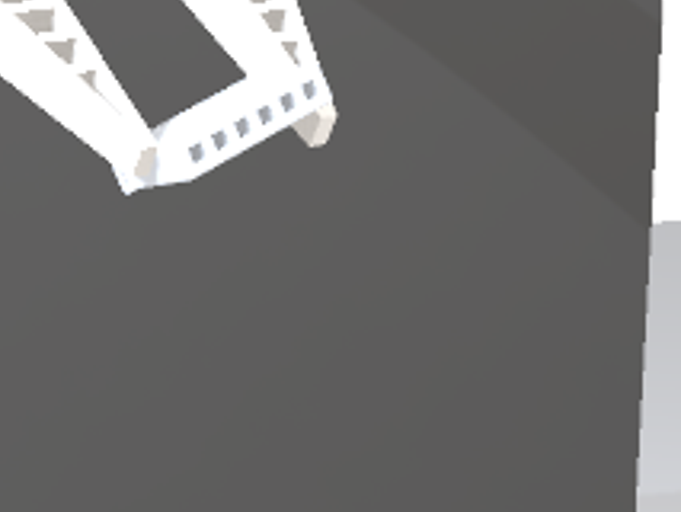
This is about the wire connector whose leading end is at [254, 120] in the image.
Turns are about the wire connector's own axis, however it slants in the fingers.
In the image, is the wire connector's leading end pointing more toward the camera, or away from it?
Toward
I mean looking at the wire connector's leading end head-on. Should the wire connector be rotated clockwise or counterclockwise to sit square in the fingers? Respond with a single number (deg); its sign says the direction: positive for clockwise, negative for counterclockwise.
16
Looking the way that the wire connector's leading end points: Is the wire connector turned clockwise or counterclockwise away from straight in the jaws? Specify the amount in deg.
Clockwise, 16 degrees
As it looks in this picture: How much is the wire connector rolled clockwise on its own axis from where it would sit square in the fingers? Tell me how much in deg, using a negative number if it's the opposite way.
-16
